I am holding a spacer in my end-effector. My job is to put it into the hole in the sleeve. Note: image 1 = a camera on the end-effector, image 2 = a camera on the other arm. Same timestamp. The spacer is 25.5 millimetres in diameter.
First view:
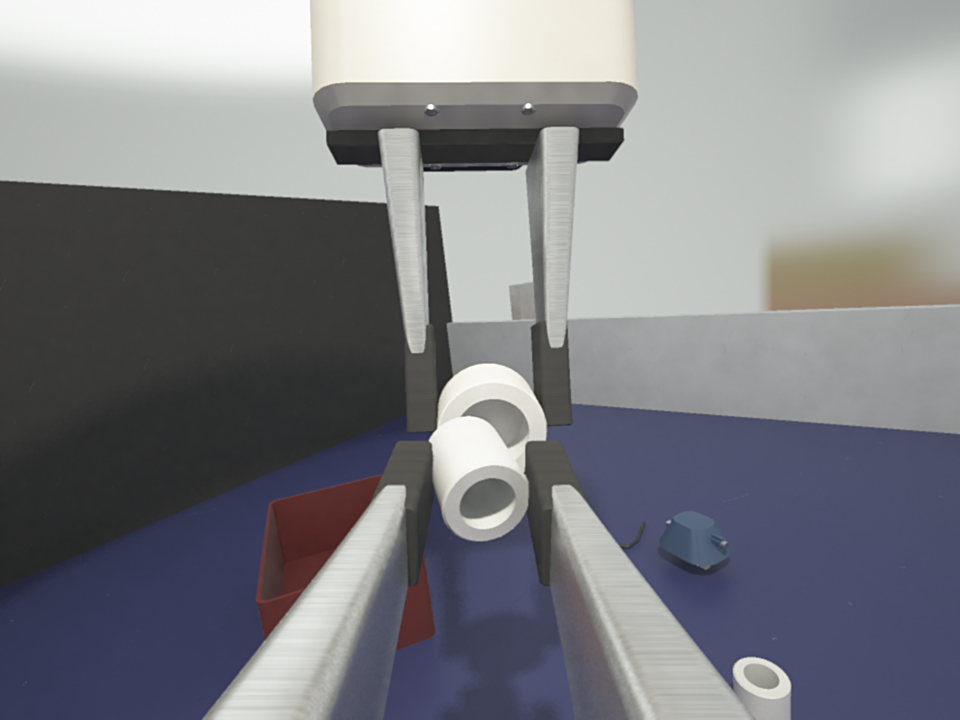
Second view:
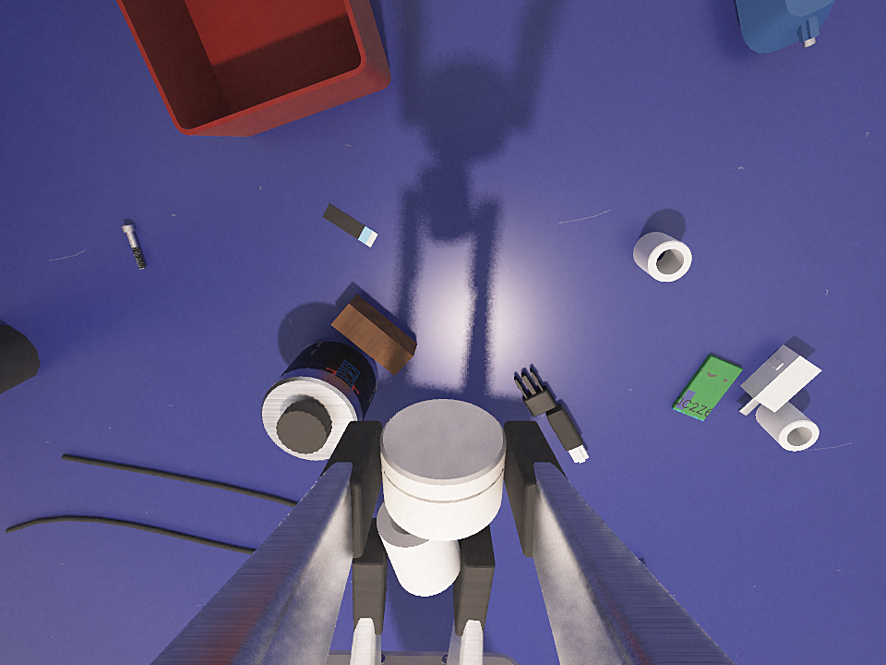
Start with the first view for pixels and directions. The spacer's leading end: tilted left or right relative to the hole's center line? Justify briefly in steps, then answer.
Leading end at [463, 452]
20 mm back along its center line: [478, 484]
If it were straight, that would be at [466, 482]
The difference has a component of 11.9 px right
At about 3.43 px/mm, that's 11.9 / 3.43 = 3.5 mm
Its tail end leans asin(3.5 / 20) = 10° that way, so its leading end points left
Final answer: left

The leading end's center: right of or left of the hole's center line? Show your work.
Leading end at [463, 452], hole at [492, 434]
Gap along the axis ≈ 11.8 mm
Pushed straight in, it lands at [462, 437]
Its miss has a component of 30.3 px left
Scale that way ≈ 2.82 px/mm
Offset = 30.3 / 2.82 = 10.7 mm
Final answer: left

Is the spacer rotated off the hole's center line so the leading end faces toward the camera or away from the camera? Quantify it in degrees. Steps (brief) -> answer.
If it were straight, the spacer would be seen about 26° from end-on
It's seen about 31° from end-on
Its tail end leans 31 - 26 = 5° away from the camera, so its leading end points toward the camera
Final answer: toward, 5°
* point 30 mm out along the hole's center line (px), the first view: [502, 475]
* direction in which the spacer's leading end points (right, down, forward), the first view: [-0.25, -0.30, 0.92]
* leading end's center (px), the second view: [412, 513]
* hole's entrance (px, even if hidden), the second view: [443, 490]
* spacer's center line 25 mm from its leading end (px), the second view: [426, 555]
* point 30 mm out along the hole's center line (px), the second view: [443, 549]
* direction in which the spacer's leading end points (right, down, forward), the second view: [-0.18, -0.84, -0.51]
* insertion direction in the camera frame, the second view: [0.00, -0.89, -0.47]
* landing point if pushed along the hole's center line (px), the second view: [411, 488]
